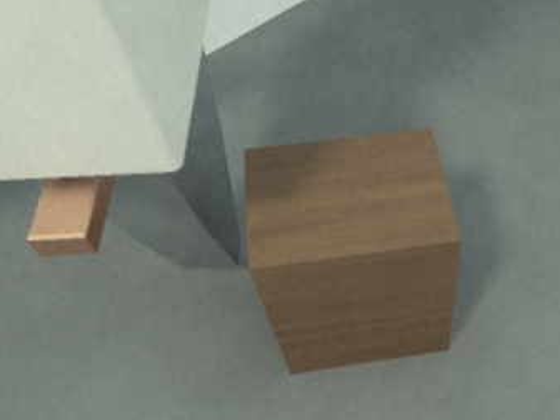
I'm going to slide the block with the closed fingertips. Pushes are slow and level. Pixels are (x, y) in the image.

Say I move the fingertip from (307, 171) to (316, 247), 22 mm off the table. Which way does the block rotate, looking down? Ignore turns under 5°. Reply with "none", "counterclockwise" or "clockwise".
counterclockwise
